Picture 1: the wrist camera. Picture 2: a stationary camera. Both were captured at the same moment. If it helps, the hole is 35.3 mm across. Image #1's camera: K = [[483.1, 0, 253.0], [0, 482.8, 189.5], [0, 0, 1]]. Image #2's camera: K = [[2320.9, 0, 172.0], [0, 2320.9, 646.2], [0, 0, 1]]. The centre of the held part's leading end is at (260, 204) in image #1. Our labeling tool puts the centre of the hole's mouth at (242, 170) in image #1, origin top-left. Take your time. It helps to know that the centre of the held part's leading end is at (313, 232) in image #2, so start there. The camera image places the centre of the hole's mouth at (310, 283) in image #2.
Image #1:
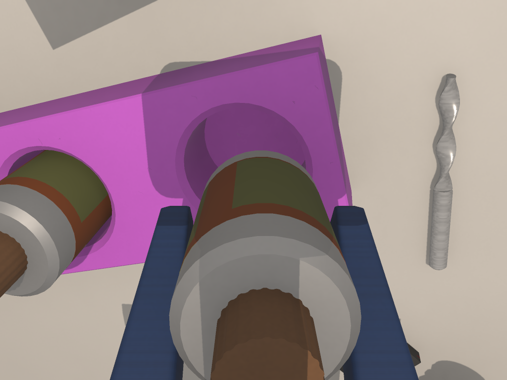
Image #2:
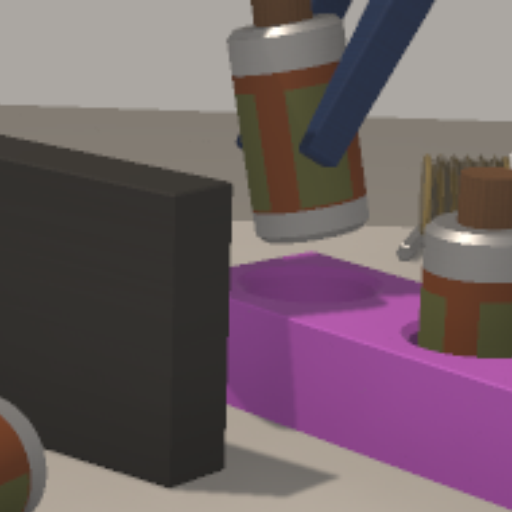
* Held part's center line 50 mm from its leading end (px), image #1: (264, 313)
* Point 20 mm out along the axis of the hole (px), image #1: (228, 203)
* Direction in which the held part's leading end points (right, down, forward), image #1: [0.00, -0.33, 0.94]
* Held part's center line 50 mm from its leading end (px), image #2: (286, 40)
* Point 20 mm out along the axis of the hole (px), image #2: (313, 208)
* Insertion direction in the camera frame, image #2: [-0.02, 0.92, 0.40]
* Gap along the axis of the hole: 1.18 cm
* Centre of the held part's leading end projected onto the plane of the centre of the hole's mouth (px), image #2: (311, 276)
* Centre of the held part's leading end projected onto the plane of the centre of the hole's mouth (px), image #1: (266, 185)
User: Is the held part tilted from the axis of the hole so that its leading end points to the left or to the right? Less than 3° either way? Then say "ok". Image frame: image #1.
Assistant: Left
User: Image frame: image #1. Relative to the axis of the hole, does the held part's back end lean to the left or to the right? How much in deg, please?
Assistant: Right, 6°
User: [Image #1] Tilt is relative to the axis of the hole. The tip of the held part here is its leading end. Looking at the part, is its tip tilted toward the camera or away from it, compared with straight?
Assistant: away
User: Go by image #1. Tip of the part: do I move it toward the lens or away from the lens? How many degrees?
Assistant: Toward the lens, 10°
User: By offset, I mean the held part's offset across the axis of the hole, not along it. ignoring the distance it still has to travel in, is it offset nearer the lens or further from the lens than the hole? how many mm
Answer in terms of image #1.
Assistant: further from the lens, 1.8 mm
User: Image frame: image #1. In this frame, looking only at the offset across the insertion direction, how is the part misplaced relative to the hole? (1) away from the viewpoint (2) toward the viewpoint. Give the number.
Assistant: 1
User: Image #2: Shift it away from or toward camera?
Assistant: Toward
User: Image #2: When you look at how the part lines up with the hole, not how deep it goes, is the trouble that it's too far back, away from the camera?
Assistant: Yes
